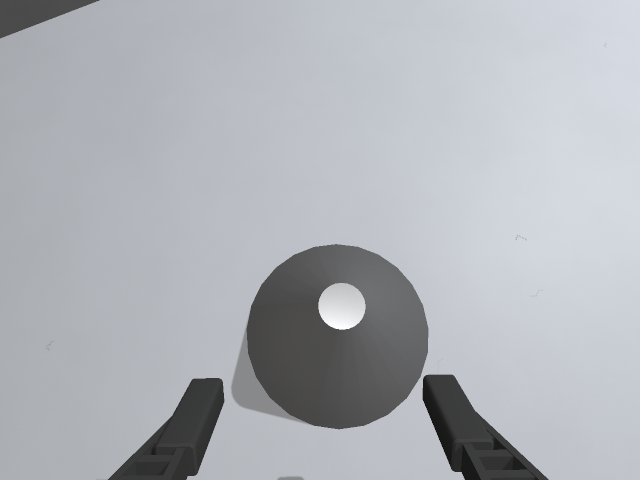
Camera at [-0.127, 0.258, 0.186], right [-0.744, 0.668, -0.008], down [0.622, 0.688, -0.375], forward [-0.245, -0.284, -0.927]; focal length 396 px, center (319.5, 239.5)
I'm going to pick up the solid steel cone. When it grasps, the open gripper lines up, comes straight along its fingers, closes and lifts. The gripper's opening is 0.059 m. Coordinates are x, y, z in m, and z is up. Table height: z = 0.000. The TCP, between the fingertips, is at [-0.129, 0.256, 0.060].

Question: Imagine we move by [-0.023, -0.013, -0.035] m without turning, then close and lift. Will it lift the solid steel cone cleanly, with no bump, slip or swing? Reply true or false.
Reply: false
